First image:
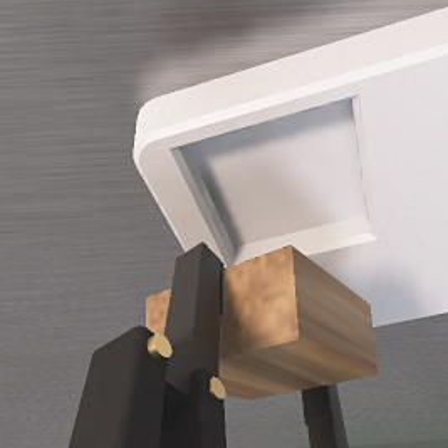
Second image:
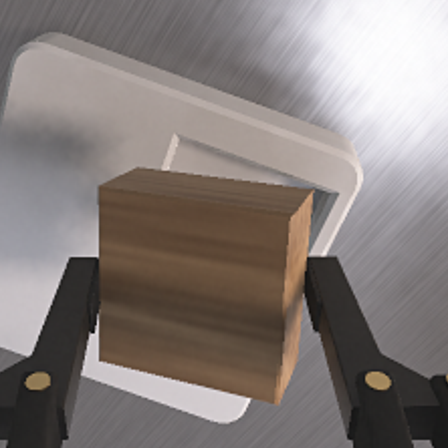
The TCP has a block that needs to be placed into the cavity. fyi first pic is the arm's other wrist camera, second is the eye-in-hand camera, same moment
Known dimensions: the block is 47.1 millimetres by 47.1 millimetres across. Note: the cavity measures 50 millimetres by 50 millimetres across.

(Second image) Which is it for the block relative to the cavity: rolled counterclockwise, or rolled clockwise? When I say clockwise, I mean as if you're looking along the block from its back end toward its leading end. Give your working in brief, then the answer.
Across its leading end, its midline runs from (140, 248) to (302, 276)
Matched to the cavity, that would run from (144, 224) to (295, 302)
So it's rolled about 19° counterclockwise
So: Counterclockwise

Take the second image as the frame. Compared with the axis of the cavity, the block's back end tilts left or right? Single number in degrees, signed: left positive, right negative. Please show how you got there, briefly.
Leading end at (217, 262)
20 mm back along its center line: (191, 290)
If it were straight, that would be at (211, 304)
The difference has a component of 21.7 px left
At about 4.2 px/mm, that's 21.7 / 4.2 = 5.2 mm
Its back end leans asin(5.2 / 20) = 15° that way, so its leading end points right
So: 15

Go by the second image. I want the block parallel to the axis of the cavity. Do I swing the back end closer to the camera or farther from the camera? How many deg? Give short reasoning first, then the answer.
Leading end at (217, 262)
20 mm back along its center line: (191, 290)
If it were straight, that would be at (211, 304)
The difference has a component of 9.0 px closer to the camera
At about 3.49 px/mm, that's 9.0 / 3.49 = 2.6 mm
Its back end leans asin(2.6 / 20) = 7° that way, so its leading end points farther from the camera
So: Farther, 7°

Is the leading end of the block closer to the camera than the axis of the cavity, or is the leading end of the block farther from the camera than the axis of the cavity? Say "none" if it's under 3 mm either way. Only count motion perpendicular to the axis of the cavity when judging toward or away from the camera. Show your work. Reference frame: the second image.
The second image: leading end at (217, 262), cavity at (227, 234)
The first image: leading end at (263, 299), cavity at (284, 198)
Let g be the gap along the axis, d the offset away from the second image's camera, and s the offset to the right in the second image
s ≈ -1.5 mm
In the second image it looks 7.6 mm out along the axis: 0.48 g + 0.88 d + 0.01 s = 7.6
In the first image it looks 26.7 mm out along the axis: 0.65 g - 0.28 d - 0.71 s = 26.7
Solving: g = 35.0 mm, d = -10.4 mm
So: Closer
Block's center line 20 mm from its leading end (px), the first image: (267, 365)
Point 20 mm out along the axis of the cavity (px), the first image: (289, 244)
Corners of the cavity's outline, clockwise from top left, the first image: (178, 152), (353, 103), (371, 236), (234, 268)
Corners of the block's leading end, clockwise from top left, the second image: (141, 169), (310, 191), (295, 356), (139, 322)
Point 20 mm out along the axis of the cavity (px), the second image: (222, 266)
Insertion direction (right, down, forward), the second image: [0.13, -0.42, 0.90]
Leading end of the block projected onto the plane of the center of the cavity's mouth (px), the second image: (226, 205)
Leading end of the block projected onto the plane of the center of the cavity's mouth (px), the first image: (257, 215)
